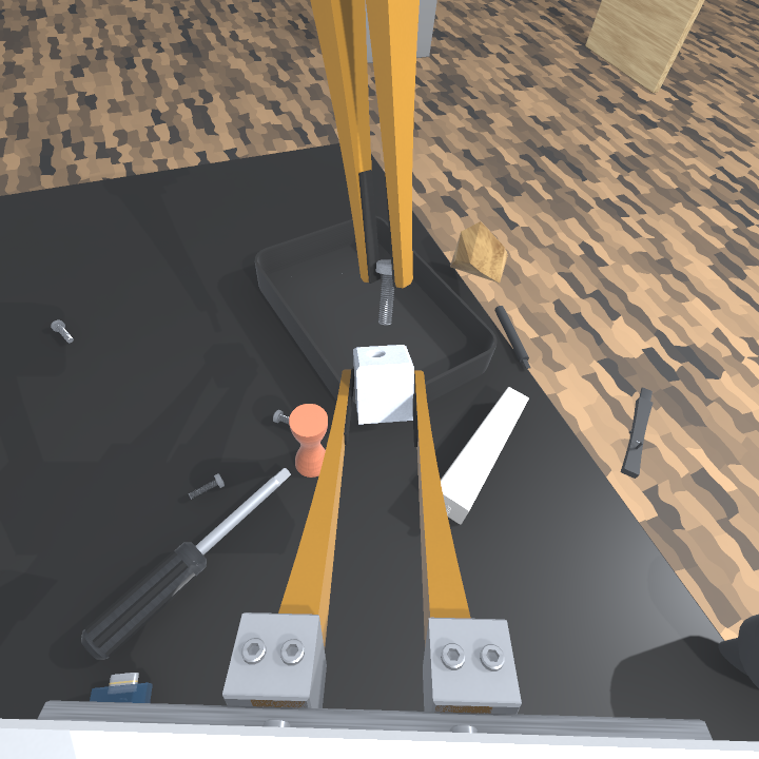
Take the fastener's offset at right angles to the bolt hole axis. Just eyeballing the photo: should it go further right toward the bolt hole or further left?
It should go further left.
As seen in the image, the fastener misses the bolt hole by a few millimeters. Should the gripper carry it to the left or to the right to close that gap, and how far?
To the left, 3.6 mm
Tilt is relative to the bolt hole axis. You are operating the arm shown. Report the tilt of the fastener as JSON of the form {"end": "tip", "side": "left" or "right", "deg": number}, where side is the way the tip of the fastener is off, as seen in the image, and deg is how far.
{"end": "tip", "side": "left", "deg": 5}
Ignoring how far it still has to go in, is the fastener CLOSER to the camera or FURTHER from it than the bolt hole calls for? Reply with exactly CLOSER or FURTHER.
FURTHER
